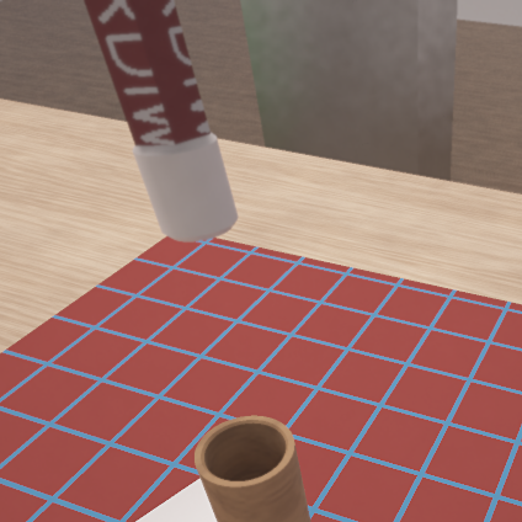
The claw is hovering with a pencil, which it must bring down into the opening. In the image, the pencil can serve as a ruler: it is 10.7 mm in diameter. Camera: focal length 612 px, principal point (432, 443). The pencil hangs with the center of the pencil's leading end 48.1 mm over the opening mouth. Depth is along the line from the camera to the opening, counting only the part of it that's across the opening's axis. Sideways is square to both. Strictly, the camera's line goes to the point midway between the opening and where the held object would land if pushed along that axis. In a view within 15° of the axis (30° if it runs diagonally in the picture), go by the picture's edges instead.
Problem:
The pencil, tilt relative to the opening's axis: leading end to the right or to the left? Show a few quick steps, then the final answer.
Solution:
Leading end at (202, 229)
20 mm back along its center line: (150, 66)
If it were straight, that would be at (159, 70)
The difference has a component of 7.6 px to the left
At about 8.79 px/mm, that's 7.6 / 8.79 = 0.9 mm
Its back end leans asin(0.9 / 20) = 3° that way, so its leading end points to the right
=> Right

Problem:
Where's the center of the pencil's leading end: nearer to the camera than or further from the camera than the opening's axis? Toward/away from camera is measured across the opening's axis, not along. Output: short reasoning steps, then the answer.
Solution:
Leading end at (202, 229), opening at (245, 449)
Gap along the axis ≈ 48.1 mm
Pushed straight in, it lands at (262, 458)
Its miss has a component of 13.5 px nearer to the camera
Scale that way ≈ 3.54 px/mm
Offset = 13.5 / 3.54 = 3.8 mm
=> Nearer

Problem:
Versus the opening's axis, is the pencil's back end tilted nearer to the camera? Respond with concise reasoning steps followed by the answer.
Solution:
If it were straight, the pencil would be seen about 65° from end-on
It's seen about 72° from end-on
Its back end leans 72 - 65 = 7° further from the camera, so its leading end points nearer to the camera
=> No

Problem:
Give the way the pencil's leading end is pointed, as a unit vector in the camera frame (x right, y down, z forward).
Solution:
[0.07, 0.76, 0.65]
